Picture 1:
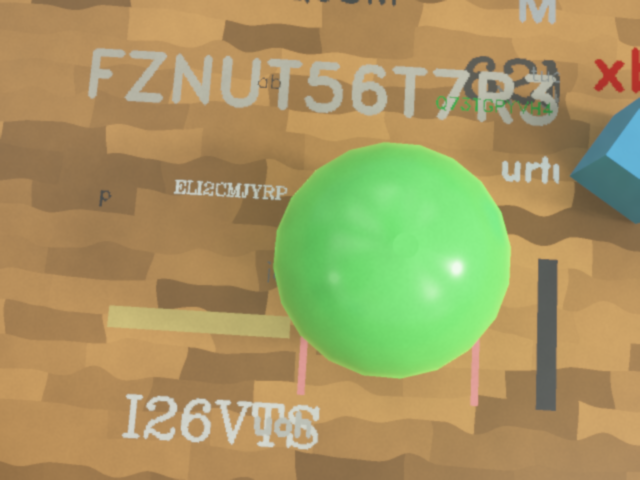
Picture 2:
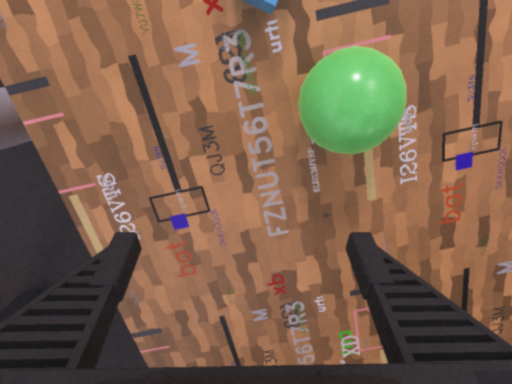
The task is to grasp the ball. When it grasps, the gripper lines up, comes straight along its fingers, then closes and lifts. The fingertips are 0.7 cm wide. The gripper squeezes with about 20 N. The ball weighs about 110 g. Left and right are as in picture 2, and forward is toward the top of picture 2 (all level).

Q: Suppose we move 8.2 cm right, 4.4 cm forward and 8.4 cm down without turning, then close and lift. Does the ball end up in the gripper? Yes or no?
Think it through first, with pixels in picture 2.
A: Open fingertips: (315, 100) and (445, 102)
Their height above the table: 6.2 cm
Way in: clear.
The fingers overlap it by 0.9 cm from their tips.
They meet a corner or a slope.
That's too steep for friction to hold.
Answer: No

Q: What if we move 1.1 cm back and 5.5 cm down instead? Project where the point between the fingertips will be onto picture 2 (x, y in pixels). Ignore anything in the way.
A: (245, 206)

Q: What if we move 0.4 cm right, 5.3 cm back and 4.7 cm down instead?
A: (252, 275)
